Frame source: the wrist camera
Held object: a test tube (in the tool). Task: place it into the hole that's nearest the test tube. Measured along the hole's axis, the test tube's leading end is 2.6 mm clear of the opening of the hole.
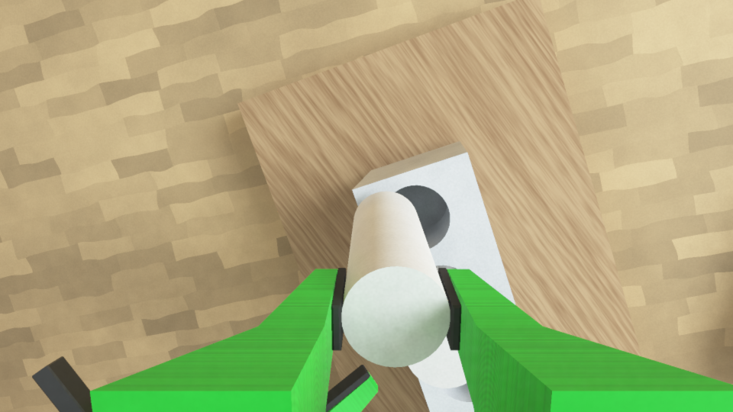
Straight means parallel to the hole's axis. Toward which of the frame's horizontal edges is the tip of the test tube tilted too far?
Toward the top edge
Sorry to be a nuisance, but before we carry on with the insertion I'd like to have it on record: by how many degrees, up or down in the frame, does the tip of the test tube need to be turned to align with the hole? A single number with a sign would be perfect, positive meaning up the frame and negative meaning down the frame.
-2°
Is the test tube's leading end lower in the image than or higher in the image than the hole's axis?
lower
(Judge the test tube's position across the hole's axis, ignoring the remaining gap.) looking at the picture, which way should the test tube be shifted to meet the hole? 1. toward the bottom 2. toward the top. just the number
2
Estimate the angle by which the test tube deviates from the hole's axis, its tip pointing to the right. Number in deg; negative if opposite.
-7
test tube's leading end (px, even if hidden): [385, 222]
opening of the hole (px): [416, 218]
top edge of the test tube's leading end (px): [385, 193]
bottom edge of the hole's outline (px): [415, 251]
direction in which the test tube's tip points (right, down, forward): [0.00, -0.22, 0.98]
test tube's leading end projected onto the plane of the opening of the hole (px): [386, 220]
